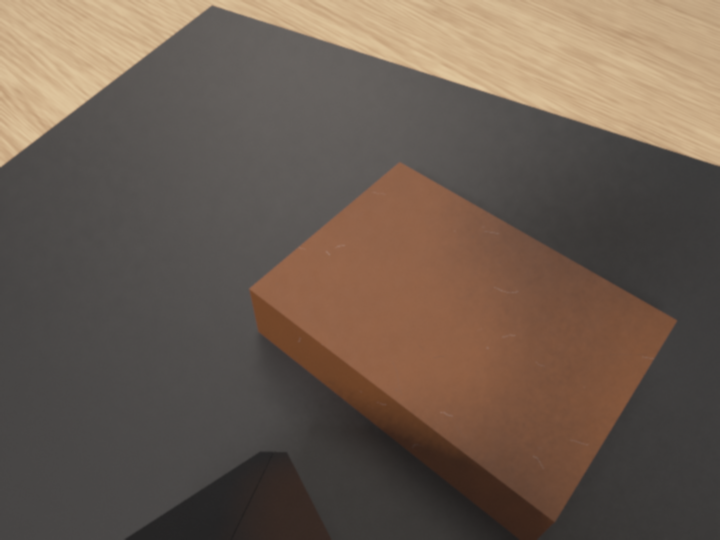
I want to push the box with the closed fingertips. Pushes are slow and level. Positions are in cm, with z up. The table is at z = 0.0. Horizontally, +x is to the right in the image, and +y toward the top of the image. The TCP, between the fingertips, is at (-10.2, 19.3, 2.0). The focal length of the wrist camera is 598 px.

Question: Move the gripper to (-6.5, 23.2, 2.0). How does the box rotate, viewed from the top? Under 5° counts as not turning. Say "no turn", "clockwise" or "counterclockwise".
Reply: no turn

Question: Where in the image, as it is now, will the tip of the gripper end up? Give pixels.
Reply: (404, 352)

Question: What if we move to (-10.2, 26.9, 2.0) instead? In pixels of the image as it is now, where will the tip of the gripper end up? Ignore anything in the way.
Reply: (293, 257)

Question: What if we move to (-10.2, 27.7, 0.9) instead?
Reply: (296, 257)
